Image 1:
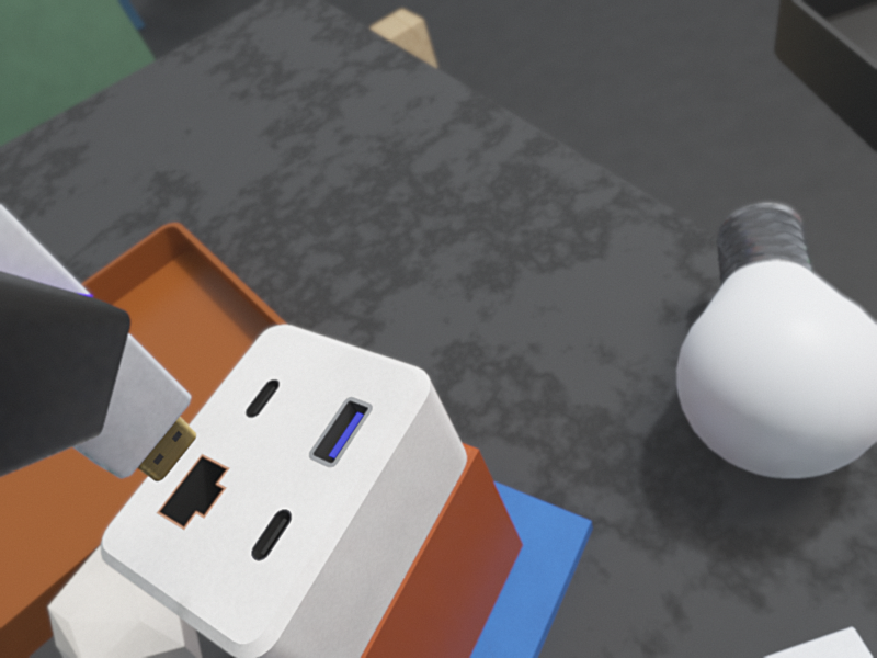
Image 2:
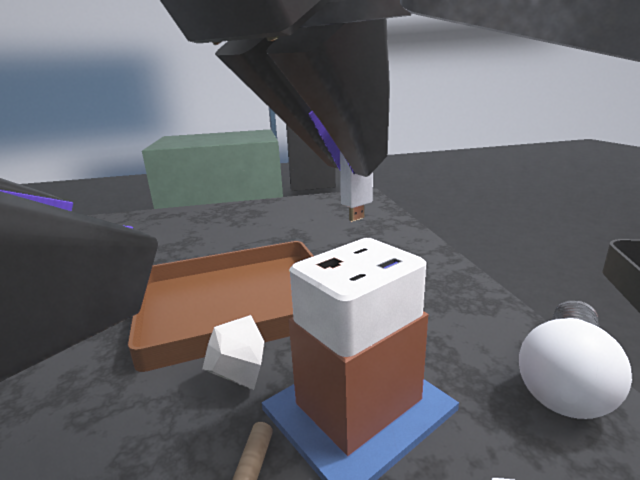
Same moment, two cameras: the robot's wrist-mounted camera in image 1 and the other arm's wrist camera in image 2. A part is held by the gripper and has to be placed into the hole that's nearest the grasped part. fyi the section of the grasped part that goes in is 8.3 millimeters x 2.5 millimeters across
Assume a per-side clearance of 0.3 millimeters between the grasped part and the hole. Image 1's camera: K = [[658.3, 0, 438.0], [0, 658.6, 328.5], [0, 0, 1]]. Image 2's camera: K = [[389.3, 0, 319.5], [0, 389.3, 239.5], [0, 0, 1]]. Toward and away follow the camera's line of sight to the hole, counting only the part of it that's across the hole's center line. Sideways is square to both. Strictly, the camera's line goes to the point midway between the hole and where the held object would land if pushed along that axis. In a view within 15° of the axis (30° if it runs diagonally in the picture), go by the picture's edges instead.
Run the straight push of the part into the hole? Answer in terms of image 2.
Yes. It's lined up and straight, so slide it straight in.
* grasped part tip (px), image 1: (175, 456)
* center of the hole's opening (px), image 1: (271, 534)
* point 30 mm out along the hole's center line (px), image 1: (171, 450)
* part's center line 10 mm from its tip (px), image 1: (131, 418)
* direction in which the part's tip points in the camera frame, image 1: [0.26, 0.62, 0.74]
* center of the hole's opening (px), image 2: (357, 277)
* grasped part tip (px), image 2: (356, 219)
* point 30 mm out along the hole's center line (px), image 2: (357, 215)
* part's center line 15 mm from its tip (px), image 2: (356, 185)
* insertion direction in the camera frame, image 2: [0.04, 0.92, 0.38]
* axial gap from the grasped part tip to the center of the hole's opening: 28.4 mm
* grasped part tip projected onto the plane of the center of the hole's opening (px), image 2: (357, 277)
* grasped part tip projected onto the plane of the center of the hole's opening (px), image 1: (270, 534)
